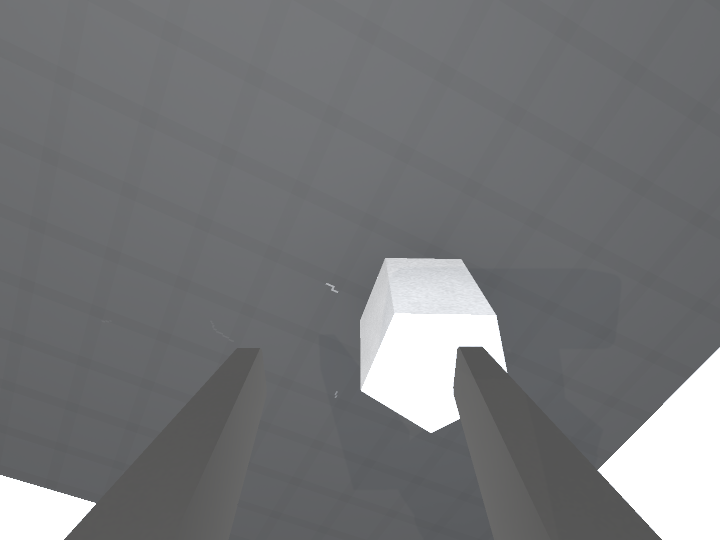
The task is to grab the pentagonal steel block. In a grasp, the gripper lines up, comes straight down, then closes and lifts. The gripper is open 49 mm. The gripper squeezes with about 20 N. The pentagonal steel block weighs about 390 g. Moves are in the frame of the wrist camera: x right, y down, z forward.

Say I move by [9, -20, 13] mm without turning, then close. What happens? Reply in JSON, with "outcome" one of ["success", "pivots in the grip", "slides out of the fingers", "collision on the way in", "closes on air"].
{"outcome": "collision on the way in"}

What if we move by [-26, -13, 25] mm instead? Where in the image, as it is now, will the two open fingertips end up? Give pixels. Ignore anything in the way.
[201, 310] and [355, 309]

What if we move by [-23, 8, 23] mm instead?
[209, 377] and [365, 376]

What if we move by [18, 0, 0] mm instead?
[334, 369] and [524, 368]

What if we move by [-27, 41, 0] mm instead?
[159, 529] and [350, 528]

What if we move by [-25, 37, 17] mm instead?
[194, 480] and [358, 478]

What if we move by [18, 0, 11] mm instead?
[337, 360] and [510, 359]

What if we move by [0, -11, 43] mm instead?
[292, 310] and [427, 309]
